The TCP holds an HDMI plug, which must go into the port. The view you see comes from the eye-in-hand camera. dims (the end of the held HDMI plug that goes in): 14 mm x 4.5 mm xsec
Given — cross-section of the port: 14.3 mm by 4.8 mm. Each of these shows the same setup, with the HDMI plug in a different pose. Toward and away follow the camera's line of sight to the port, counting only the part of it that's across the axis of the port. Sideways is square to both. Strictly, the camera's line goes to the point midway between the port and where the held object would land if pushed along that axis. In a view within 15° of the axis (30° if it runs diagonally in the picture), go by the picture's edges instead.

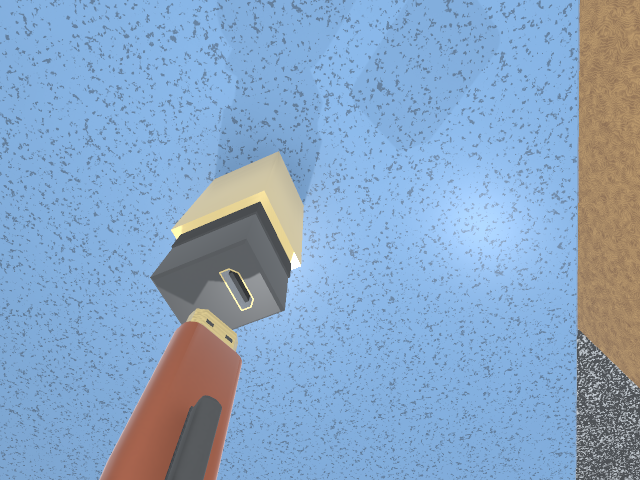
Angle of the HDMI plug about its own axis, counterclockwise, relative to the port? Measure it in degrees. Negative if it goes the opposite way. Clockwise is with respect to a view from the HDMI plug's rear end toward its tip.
19
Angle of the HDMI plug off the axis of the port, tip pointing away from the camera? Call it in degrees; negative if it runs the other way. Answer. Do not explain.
2
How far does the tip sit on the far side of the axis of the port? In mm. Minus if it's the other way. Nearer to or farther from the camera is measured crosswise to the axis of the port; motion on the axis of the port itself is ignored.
-2.3
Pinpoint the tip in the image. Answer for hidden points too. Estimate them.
[216, 326]
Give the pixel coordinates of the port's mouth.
[238, 289]
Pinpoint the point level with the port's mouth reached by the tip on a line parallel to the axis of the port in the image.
[233, 280]

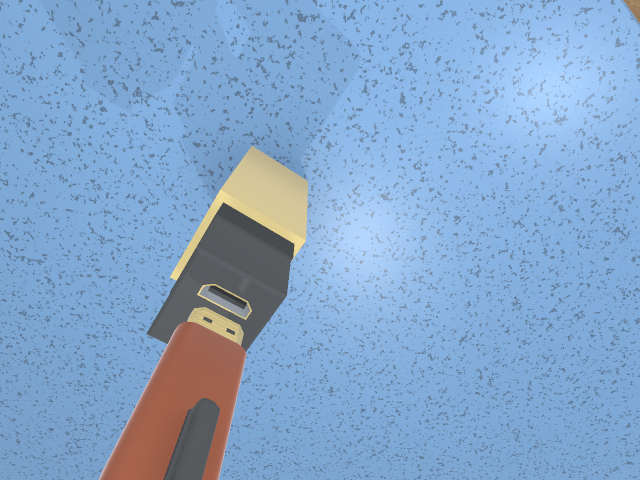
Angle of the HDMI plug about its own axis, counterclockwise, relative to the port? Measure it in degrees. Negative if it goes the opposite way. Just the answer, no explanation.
0
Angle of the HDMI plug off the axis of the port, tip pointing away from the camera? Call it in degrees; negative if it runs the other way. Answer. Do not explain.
0
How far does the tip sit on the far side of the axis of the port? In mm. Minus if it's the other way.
0.0
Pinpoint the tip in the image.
[218, 321]
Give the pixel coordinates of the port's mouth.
[226, 300]
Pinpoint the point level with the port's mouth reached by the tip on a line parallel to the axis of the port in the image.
[226, 300]

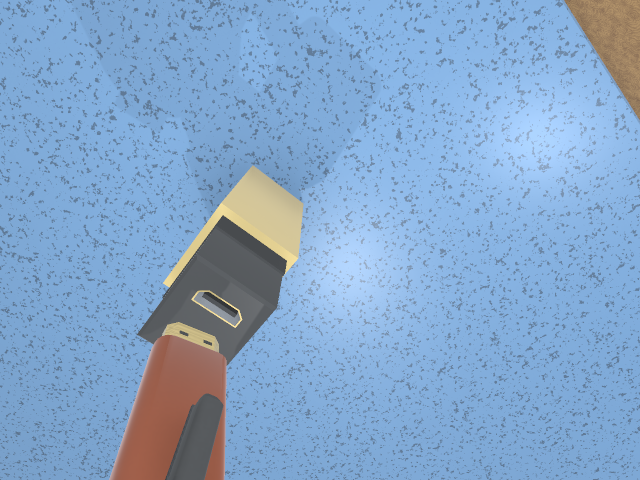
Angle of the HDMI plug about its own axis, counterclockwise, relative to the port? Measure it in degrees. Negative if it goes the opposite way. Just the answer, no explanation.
6
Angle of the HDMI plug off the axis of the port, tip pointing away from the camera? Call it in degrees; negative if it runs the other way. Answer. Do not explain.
6
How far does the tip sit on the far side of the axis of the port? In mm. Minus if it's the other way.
1.7
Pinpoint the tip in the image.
[193, 335]
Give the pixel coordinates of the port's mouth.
[219, 307]
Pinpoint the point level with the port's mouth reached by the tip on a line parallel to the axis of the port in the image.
[207, 307]

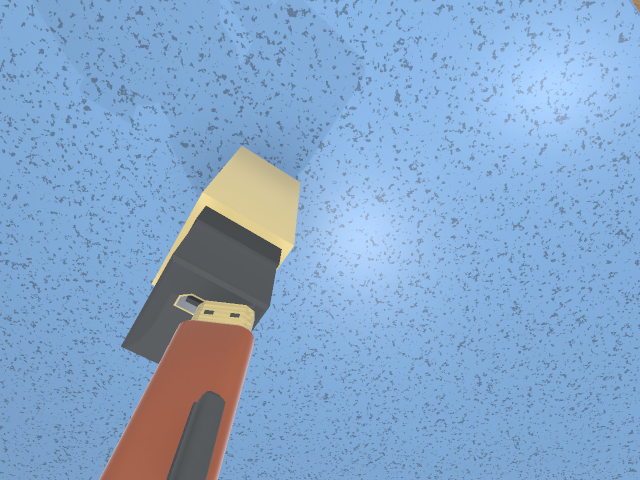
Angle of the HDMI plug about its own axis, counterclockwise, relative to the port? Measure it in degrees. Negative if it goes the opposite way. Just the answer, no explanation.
28
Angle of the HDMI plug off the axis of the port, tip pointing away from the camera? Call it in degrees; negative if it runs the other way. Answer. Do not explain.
-8
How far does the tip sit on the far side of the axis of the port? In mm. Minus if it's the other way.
-4.9
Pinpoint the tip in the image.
[226, 309]
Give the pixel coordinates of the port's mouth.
[205, 310]
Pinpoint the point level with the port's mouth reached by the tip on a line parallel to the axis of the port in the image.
[229, 302]

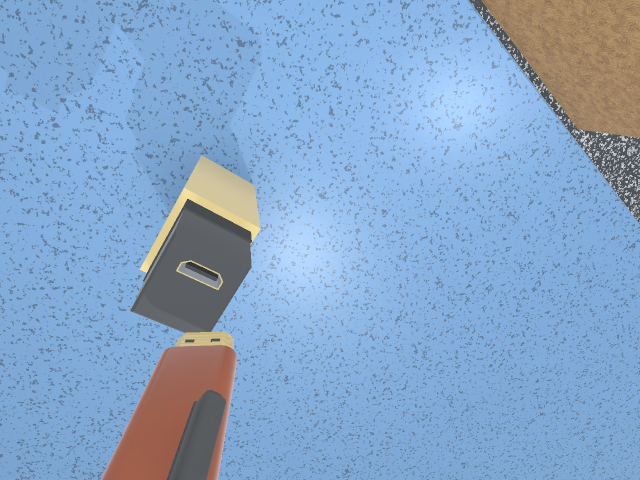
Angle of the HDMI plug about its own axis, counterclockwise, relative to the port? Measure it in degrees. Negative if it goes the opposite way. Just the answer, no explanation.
32
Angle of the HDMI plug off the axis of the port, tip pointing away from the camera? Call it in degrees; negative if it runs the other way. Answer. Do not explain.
3
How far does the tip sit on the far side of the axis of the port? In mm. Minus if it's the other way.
1.5
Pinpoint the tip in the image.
[206, 339]
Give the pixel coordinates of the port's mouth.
[201, 273]
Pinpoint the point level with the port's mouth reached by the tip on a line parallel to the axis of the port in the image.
[213, 279]

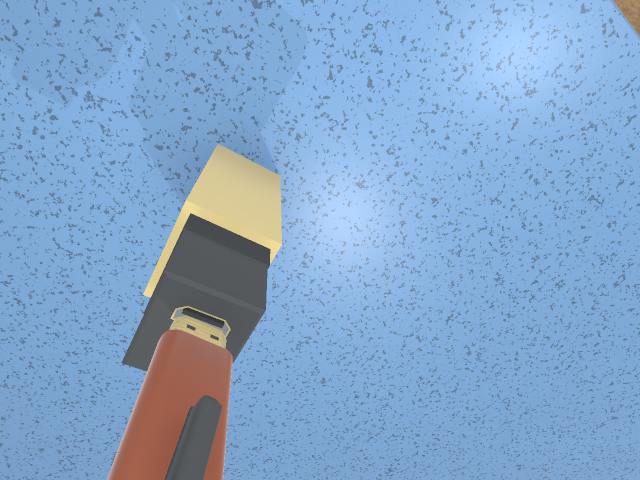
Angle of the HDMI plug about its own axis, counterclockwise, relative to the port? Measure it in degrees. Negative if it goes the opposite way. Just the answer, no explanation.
-4
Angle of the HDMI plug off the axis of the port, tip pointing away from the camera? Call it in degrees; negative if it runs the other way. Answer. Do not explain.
6
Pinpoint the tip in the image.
[200, 329]
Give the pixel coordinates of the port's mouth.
[202, 321]
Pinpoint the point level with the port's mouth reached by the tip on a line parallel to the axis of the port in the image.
[203, 321]

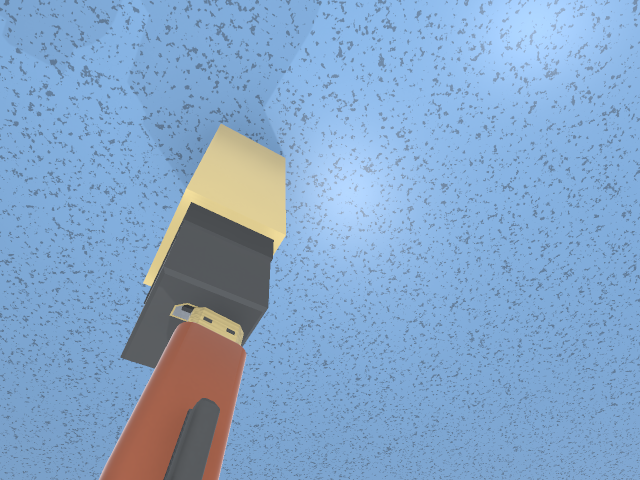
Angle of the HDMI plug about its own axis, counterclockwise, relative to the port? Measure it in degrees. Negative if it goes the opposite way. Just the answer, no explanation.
-3
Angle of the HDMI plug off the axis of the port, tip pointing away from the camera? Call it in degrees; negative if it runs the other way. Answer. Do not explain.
5
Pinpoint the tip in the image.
[218, 321]
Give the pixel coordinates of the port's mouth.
[202, 318]
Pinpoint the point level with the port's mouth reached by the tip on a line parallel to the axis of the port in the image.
[219, 319]

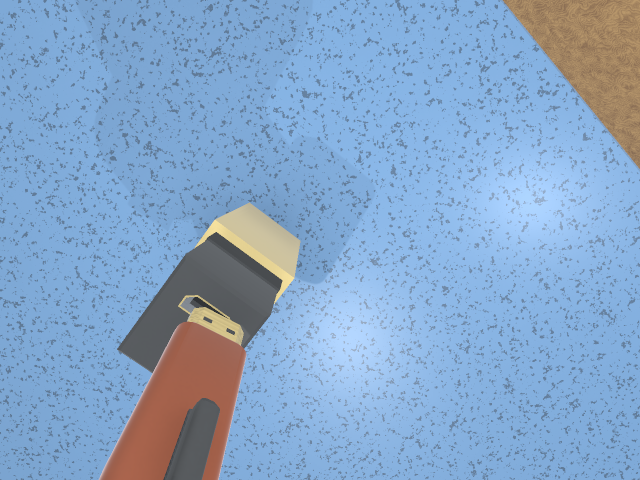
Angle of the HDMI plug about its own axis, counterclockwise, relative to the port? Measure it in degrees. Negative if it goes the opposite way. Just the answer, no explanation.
4
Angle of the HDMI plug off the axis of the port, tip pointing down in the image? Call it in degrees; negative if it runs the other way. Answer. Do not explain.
-14
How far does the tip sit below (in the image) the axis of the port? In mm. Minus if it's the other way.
0.0
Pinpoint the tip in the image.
[218, 321]
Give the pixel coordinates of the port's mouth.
[207, 314]
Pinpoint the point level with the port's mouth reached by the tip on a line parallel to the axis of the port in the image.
[223, 314]
